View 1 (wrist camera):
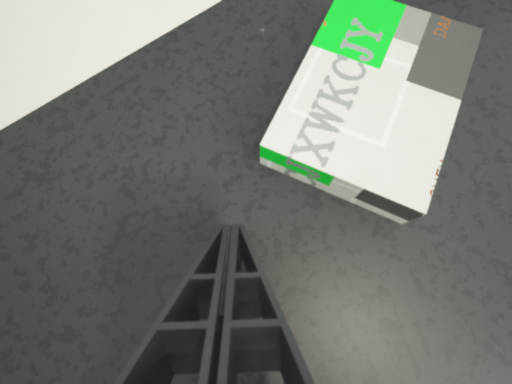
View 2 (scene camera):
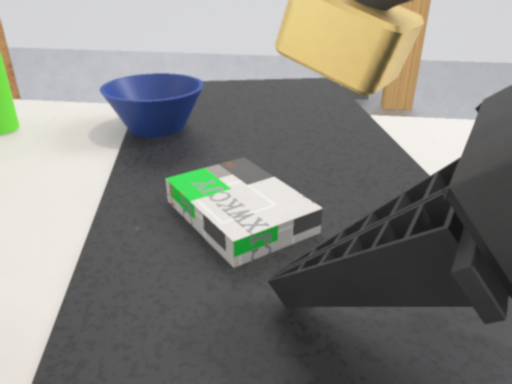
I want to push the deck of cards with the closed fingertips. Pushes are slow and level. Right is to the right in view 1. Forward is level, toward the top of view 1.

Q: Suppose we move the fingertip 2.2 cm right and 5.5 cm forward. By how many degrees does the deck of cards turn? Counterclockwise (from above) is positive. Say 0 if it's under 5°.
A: -22

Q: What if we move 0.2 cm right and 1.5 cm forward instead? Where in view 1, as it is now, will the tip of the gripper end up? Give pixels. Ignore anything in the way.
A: (240, 200)
